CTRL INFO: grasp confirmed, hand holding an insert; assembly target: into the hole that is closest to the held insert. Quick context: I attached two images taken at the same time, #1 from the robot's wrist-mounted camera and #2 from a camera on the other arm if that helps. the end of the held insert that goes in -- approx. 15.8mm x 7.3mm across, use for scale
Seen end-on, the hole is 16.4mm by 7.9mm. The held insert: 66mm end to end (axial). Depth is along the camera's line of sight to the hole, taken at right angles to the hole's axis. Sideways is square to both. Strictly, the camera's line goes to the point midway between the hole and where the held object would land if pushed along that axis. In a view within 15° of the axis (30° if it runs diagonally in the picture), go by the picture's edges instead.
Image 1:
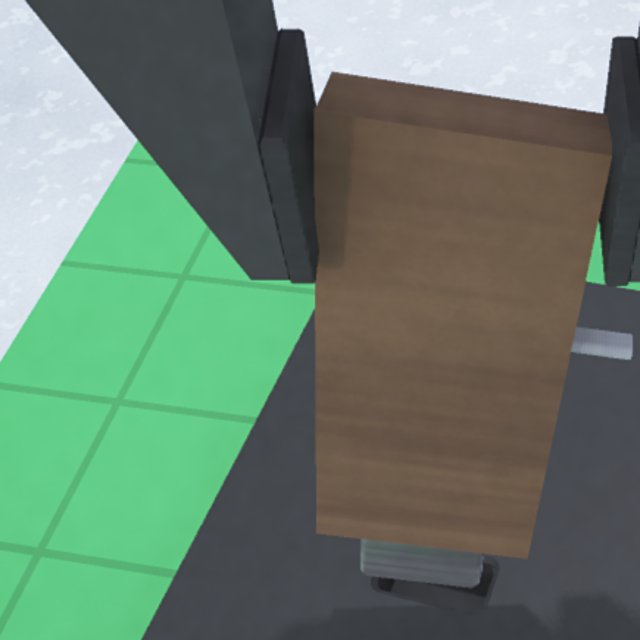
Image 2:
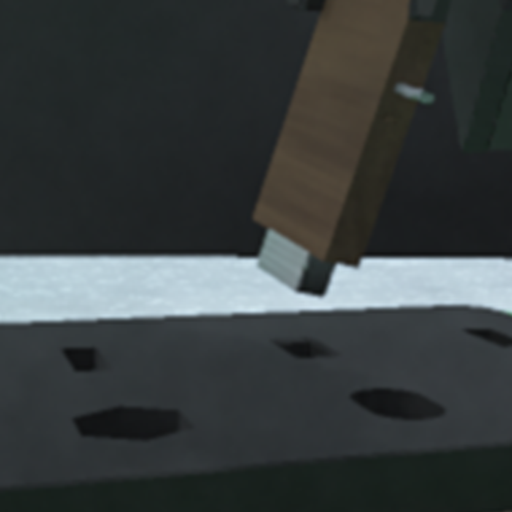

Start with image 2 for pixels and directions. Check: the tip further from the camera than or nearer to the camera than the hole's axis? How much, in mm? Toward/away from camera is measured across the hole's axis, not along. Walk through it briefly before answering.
Image 2: tip at [289, 282], hole at [304, 347]
Image 1: tip at [422, 561], hole at [435, 574]
Let g be the gap along the axis, d the offset away from image 2's camera, and s the offset to the right in image 2
s ≈ -3.2 mm
In image 2 it looks 12.4 mm out along the axis: 0.98 g + 0.21 d = 12.4
In image 1 it looks 2.3 mm out along the axis: 0.45 g + 0.74 d + 0.49 s = 2.3
Solving: g = 13.3 mm, d = -2.8 mm
Answer: 2.8 mm nearer

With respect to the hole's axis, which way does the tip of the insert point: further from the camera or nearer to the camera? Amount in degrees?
2 deg further

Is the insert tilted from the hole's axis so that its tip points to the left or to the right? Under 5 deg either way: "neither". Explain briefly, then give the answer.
Tip at [289, 282]
50 mm back along its center line: [376, 29]
If it were straight, that would be at [296, 15]
The difference has a component of 80.4 px to the right
At about 5.42 px/mm, that's 80.4 / 5.42 = 14.8 mm
Its top leans asin(14.8 / 50) = 17° that way, so its tip points to the left
Answer: Left

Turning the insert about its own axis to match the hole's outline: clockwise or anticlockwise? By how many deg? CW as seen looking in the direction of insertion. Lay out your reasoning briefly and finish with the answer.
Across its tip, its midline runs from [275, 279] to [304, 285]
Matched to the hole, that would run from [273, 278] to [306, 286]
So it's rolled about 13° anticlockwise
Answer: 13 deg clockwise

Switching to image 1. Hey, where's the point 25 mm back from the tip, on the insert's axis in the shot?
[436, 428]

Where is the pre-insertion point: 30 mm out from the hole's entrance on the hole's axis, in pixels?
[399, 469]

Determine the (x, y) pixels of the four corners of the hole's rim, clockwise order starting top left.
[392, 539], [496, 563], [479, 611], [373, 586]

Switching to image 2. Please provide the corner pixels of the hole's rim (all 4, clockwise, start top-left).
[272, 339], [308, 338], [338, 355], [300, 357]

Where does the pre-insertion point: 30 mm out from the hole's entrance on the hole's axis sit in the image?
[308, 194]

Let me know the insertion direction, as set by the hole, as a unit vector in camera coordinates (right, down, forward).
[-0.03, 0.99, 0.14]

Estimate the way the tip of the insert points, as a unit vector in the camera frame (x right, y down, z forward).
[-0.32, 0.93, 0.17]

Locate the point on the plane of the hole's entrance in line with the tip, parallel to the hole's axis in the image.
[288, 350]

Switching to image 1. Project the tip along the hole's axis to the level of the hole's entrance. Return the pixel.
[437, 601]

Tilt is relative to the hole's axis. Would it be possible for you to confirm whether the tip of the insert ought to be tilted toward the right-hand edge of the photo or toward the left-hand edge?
It ought to be tilted toward the right-hand edge.
